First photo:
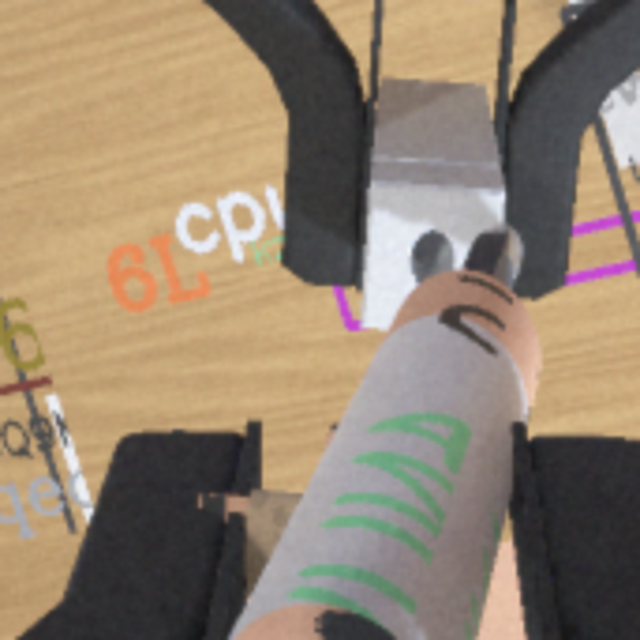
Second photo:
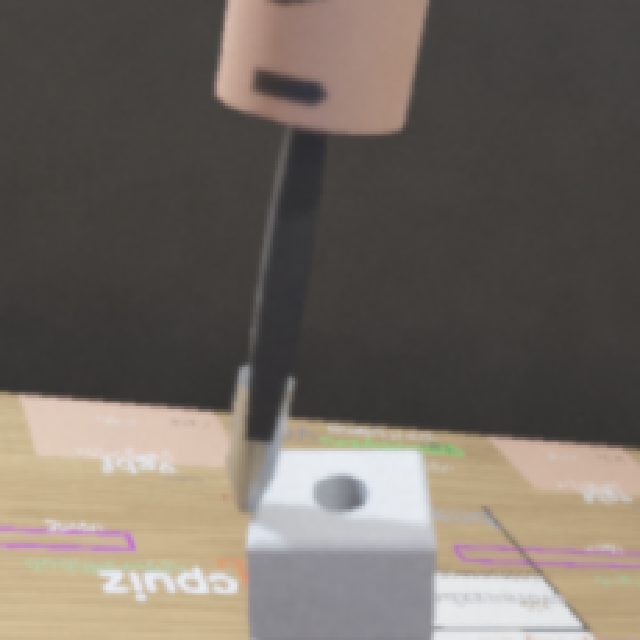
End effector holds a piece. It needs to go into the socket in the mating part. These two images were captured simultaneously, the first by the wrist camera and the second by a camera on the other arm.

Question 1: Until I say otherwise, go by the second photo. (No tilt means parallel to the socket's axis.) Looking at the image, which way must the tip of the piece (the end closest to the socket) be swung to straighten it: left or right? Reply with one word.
right

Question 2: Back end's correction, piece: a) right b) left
b

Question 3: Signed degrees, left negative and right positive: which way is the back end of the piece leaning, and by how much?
+10°

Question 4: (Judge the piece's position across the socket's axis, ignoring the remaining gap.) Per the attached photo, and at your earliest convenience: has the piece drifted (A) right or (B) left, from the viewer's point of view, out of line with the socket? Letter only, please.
B

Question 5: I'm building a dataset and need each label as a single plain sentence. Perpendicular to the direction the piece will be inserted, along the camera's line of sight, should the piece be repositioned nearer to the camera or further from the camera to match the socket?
It should be repositioned further from the camera.

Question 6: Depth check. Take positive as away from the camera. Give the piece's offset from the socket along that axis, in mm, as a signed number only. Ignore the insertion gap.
-2.0

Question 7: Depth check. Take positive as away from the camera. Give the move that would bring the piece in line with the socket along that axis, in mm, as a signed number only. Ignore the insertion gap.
+2.0
